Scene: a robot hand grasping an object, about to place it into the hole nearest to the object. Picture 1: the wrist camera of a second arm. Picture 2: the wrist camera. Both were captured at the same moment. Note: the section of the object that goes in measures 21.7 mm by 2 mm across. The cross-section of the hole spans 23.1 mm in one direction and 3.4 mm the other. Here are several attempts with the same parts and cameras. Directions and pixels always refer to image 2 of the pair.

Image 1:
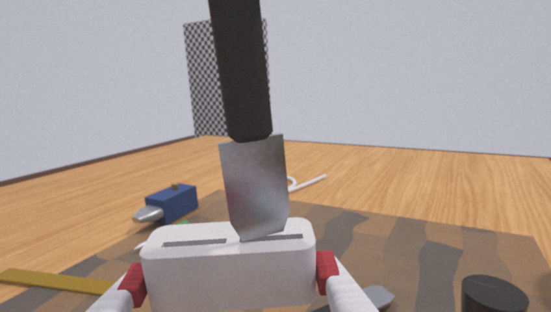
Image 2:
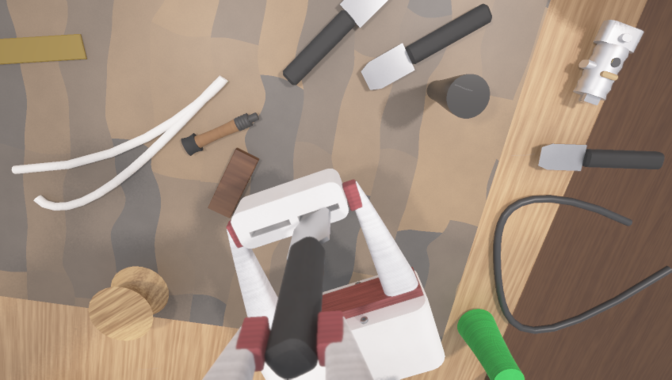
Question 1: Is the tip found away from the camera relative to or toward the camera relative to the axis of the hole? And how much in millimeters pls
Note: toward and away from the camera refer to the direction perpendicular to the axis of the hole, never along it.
away, 1 mm
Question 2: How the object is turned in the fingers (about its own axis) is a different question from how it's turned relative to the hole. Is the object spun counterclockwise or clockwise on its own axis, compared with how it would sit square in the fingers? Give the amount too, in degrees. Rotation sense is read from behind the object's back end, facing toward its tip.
counterclockwise, 29°
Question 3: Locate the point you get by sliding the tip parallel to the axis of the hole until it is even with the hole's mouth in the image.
(313,213)
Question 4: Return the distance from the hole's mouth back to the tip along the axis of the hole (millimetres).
1 mm

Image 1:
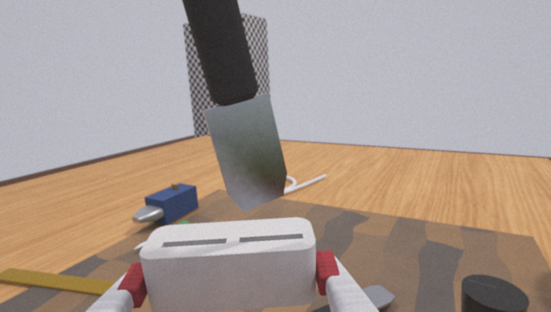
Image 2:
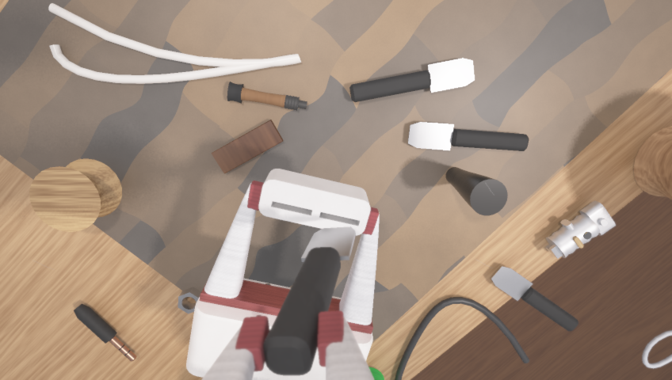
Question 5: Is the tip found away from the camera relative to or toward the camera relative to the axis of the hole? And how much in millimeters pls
toward, 1 mm
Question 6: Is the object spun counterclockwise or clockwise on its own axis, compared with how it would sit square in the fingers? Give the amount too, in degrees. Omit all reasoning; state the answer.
counterclockwise, 3°
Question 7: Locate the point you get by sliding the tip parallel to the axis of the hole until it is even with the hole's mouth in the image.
(336,218)
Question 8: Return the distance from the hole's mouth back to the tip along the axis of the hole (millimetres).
14 mm

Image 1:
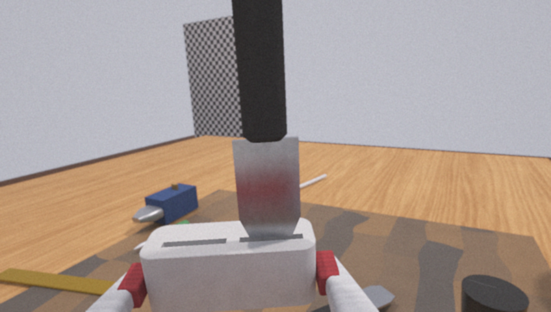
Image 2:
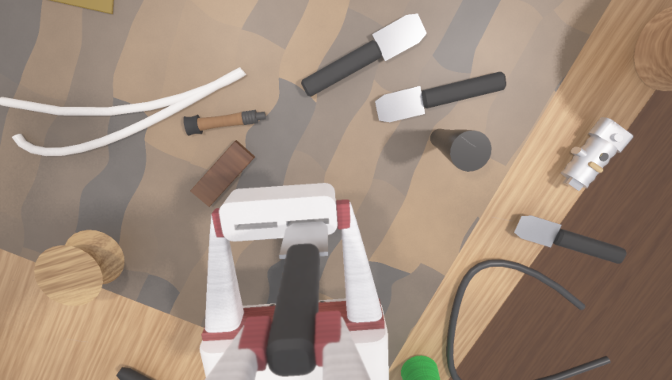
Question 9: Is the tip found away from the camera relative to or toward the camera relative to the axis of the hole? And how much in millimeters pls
0 mm
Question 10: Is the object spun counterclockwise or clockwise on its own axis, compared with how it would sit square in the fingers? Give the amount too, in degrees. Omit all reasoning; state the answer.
0°
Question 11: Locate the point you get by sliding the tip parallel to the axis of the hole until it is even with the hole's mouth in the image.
(307,222)
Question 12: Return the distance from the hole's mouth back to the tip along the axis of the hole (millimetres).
1 mm

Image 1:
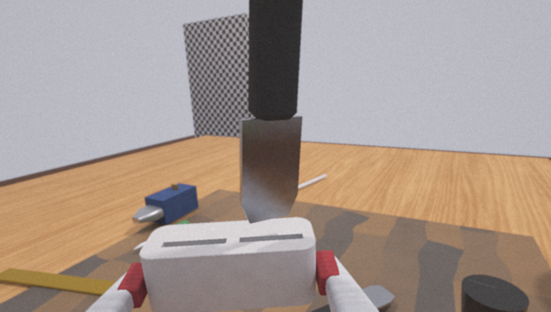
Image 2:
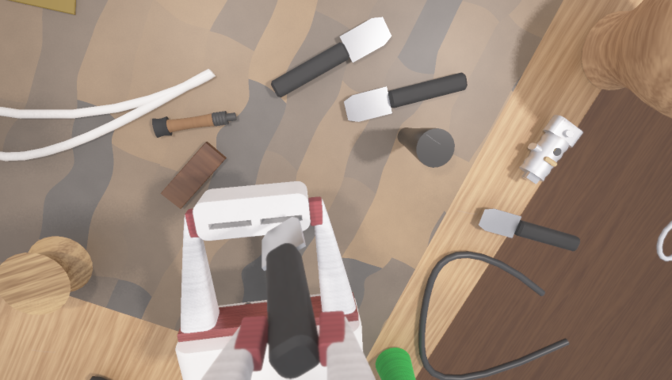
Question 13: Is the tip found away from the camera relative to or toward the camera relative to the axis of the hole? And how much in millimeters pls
0 mm
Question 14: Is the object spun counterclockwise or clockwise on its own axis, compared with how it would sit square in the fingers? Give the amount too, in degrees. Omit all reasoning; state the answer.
counterclockwise, 26°
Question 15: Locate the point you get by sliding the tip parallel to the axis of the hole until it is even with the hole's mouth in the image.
(280,219)
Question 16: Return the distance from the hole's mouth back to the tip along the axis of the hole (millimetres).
8 mm

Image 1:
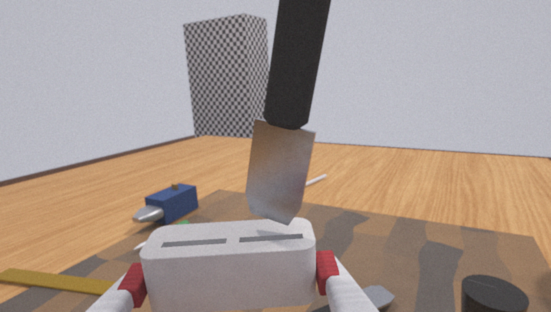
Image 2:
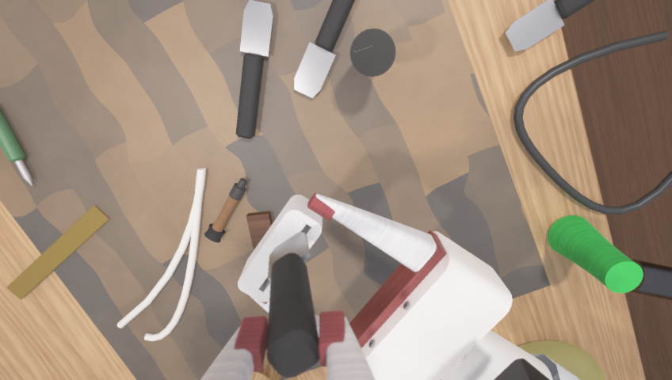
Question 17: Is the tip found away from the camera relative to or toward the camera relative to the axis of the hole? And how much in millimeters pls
toward, 2 mm
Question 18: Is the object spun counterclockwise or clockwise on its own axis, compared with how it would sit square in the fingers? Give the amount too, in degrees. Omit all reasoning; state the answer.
counterclockwise, 28°
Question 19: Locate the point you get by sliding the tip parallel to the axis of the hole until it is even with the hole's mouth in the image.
(288,236)
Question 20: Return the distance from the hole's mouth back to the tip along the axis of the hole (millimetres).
5 mm
